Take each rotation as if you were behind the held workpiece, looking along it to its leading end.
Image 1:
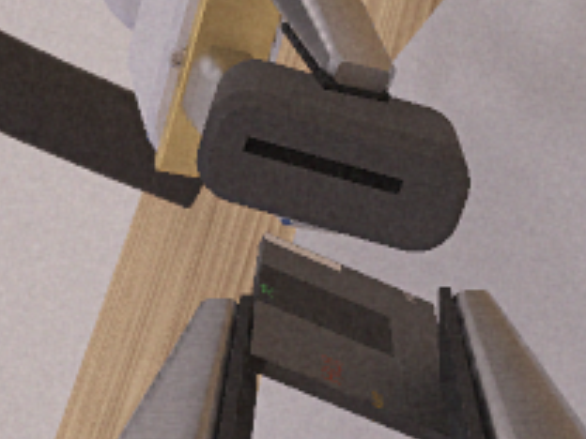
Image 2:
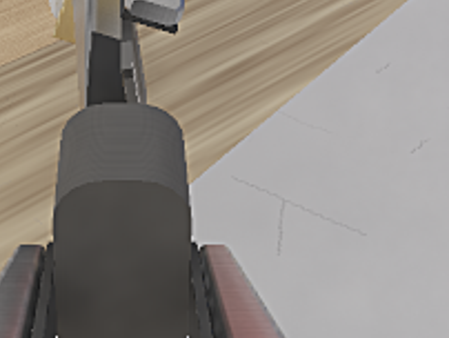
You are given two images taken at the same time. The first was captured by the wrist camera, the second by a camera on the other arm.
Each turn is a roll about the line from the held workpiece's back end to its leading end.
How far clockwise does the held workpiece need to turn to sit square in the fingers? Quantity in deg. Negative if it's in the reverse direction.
-27
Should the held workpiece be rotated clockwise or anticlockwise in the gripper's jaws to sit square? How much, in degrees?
27 deg anticlockwise
